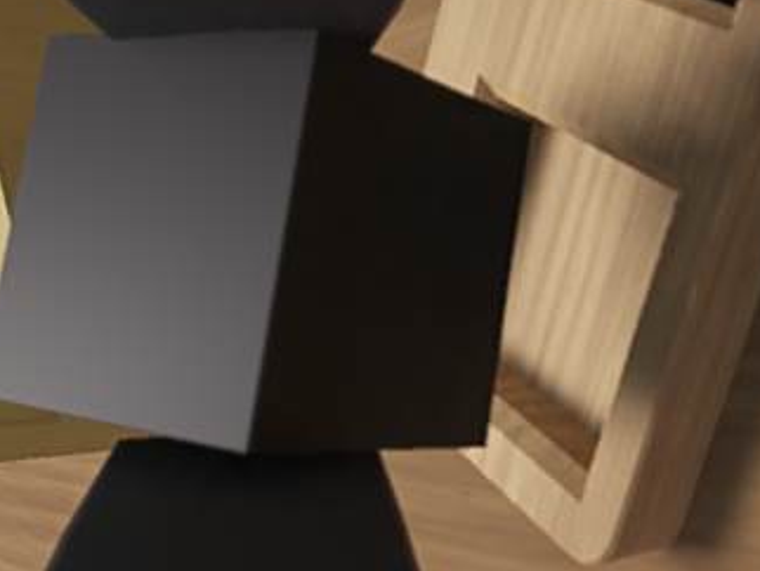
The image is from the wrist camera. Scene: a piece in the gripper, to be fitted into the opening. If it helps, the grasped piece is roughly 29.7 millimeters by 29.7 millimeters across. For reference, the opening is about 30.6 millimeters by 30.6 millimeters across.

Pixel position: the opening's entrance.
[526, 274]
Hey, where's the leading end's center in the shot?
[382, 269]
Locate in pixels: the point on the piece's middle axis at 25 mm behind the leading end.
[179, 230]
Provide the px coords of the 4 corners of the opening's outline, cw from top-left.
[483, 94], [663, 191], [574, 476], [417, 339]
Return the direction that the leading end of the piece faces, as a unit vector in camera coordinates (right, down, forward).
[0.46, 0.19, 0.87]
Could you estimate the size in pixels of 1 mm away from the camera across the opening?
6.0
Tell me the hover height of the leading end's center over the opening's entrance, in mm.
17 mm
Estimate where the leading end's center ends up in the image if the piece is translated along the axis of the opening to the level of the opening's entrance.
[520, 270]
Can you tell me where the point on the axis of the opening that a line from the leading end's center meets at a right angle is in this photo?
[387, 274]
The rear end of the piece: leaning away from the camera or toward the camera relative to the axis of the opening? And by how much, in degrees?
toward, 19 degrees
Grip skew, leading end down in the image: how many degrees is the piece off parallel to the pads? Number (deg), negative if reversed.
11
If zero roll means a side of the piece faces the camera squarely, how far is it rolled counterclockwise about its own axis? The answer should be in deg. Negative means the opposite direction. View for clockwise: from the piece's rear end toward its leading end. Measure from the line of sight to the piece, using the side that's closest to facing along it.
4
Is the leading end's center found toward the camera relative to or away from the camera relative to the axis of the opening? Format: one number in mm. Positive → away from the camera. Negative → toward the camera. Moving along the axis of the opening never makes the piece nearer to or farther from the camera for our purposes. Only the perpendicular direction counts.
1
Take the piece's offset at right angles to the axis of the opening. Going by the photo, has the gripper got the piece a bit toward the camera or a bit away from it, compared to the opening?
A bit away from the camera, 1 mm.
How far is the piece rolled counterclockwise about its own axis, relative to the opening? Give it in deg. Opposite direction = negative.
20
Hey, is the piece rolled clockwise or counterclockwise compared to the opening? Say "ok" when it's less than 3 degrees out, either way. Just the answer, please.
counterclockwise
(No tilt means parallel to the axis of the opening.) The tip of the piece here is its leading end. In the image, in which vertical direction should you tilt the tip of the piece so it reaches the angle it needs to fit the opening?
Up
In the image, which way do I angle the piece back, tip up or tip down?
Tip up
